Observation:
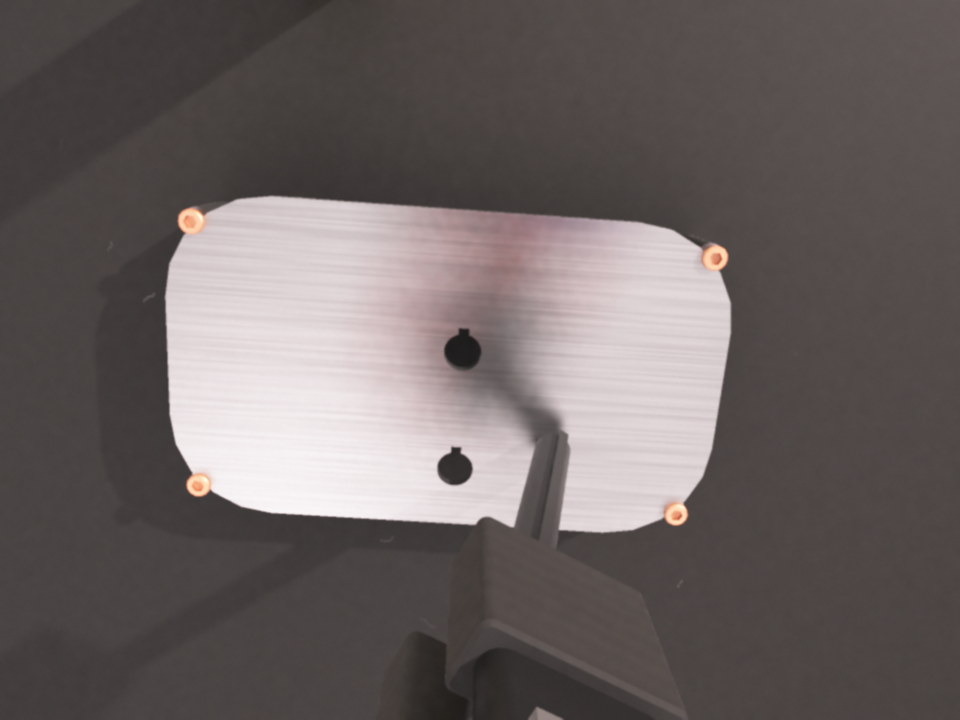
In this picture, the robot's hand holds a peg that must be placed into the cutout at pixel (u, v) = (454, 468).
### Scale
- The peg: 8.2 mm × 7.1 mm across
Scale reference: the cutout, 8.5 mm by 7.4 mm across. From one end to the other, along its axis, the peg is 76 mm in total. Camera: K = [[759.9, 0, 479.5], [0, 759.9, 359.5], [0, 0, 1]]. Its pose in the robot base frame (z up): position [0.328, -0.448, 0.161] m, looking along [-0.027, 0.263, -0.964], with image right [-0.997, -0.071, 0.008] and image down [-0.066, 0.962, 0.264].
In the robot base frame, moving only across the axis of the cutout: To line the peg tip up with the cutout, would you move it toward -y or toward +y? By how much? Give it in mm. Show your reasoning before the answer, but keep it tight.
Move to the right ≈ -19.9 mm, along [-0.99, -0.17, 0.00]
Move further from the camera ≈ 3.4 mm, along [-0.17, 0.99, 0.00]
y: -19.9 × -0.17 + 3.4 × 0.99 = 6.7 mm
So: +y, 6.7 mm
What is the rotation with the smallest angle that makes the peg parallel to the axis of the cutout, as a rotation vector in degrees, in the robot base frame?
[3, -10, 0]
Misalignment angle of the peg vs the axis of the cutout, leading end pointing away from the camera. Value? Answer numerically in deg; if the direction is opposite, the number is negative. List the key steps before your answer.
If it were straight, the peg would be seen about 23° from end-on
It's seen about 24° from end-on
Its back end leans 24 - 23 = 1° further from the camera, so its leading end points nearer to the camera
So: -1
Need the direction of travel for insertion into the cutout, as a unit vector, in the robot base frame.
[0.00, 0.00, -1.00]
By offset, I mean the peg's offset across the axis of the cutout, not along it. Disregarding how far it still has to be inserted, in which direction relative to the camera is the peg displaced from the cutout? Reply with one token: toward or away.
toward
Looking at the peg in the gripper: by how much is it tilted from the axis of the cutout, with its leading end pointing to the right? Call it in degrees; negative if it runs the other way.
11
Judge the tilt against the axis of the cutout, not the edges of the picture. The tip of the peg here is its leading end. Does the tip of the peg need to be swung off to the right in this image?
No.
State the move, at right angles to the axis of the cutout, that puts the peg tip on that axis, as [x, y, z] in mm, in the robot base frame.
[19.0, 6.7, 0.0]
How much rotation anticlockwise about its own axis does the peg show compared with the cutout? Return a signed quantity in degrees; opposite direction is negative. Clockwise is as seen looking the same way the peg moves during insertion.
-25
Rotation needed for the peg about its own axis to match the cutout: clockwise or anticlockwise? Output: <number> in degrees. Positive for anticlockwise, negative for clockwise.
25
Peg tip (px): [552, 449]
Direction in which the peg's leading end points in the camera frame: [0.17, -0.29, 0.94]
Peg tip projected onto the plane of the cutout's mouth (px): [551, 444]
